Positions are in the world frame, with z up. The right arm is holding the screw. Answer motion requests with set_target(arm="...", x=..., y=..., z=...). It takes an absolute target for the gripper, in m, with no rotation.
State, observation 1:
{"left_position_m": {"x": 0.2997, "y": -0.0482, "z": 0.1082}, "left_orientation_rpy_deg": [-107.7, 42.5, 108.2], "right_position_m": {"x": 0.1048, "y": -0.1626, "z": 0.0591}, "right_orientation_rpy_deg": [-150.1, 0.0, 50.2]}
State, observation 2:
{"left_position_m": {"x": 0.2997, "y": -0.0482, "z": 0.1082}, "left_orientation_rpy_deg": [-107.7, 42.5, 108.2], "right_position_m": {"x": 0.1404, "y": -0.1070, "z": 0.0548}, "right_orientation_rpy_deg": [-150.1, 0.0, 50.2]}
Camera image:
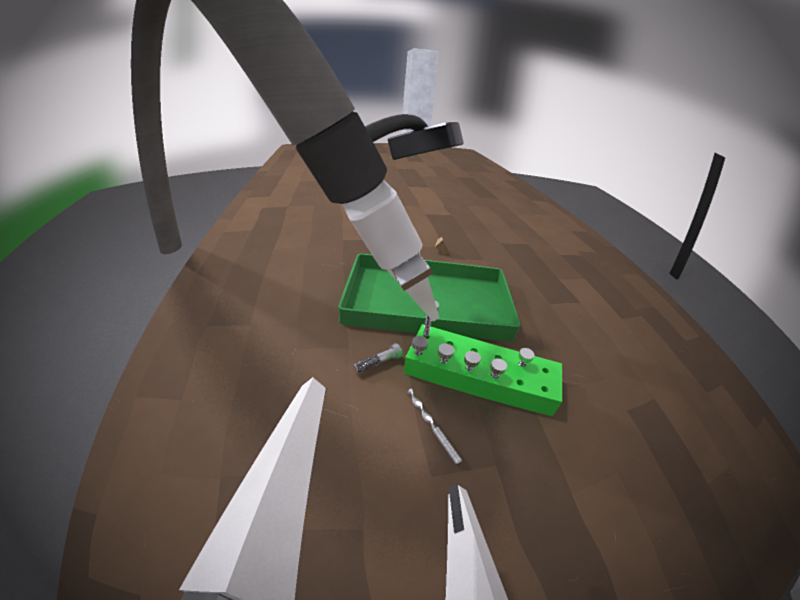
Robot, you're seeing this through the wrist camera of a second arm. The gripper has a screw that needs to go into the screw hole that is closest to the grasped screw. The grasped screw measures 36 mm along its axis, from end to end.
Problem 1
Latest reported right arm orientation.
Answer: [-150.1, 0.0, 50.2]
